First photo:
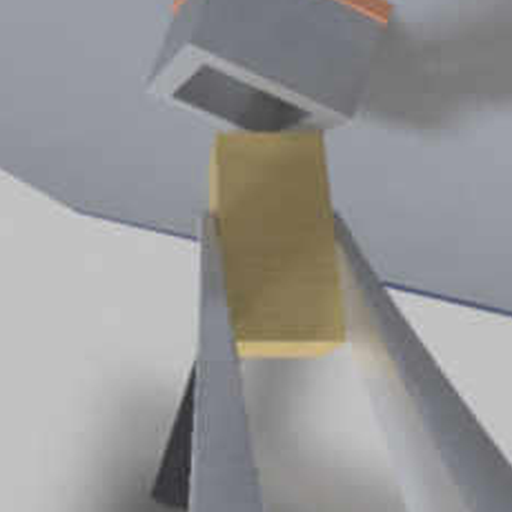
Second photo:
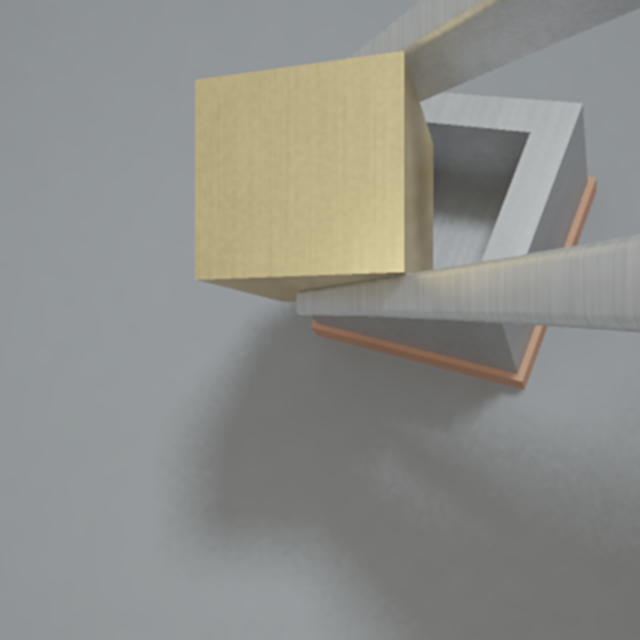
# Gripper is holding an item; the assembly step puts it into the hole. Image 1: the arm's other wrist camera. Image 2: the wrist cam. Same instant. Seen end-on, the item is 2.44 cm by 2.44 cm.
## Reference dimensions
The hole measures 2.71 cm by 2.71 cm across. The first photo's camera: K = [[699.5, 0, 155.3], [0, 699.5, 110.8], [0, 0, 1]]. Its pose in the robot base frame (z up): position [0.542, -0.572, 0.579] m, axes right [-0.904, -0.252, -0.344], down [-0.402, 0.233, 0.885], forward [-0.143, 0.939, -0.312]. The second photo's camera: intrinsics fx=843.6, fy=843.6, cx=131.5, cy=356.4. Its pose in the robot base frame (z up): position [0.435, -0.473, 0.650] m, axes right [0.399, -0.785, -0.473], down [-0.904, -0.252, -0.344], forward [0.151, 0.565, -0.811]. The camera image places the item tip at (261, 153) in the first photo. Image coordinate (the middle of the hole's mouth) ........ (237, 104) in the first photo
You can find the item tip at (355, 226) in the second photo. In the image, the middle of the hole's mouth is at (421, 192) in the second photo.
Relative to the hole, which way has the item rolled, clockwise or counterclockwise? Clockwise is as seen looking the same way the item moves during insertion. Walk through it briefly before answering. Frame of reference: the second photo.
Across its leading end, its midline runs from (355, 152) to (355, 300)
Matched to the hole, that would run from (377, 153) to (334, 297)
So it's rolled about 17° counterclockwise
Final answer: Counterclockwise
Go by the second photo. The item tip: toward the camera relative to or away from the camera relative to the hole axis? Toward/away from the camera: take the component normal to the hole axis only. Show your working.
The second photo: leading end at (355, 226), hole at (421, 192)
The first photo: leading end at (261, 153), hole at (237, 104)
Let g be the gap along the axis, d the offset away from the second photo's camera, and s the offset to the right in the second photo
s ≈ -11.7 mm
In the second photo it looks -1.1 mm out along the axis: 0.54 g + 0.84 d + 0.06 s = -1.1
In the first photo it looks 9.3 mm out along the axis: 0.93 g + 0.15 d - 0.32 s = 9.3
Solving: g = 6.8 mm, d = -4.8 mm
Final answer: Toward
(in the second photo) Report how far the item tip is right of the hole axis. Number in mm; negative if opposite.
-11.7
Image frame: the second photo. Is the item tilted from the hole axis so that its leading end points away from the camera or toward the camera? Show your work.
If it were straight, the item would be seen about 32° from end-on
It's seen about 12° from end-on
Its tail end leans 32 - 12 = 20° toward the camera, so its leading end points away from the camera
Final answer: Away
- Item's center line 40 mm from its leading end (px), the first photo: (274, 323)
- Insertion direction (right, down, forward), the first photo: [0.34, -0.89, 0.31]
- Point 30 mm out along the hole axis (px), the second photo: (380, 86)
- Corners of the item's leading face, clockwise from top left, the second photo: (282, 159), (433, 145), (433, 297), (282, 301)
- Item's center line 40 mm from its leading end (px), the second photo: (304, 180)
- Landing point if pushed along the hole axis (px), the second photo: (365, 244)
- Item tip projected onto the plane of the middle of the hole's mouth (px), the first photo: (269, 128)
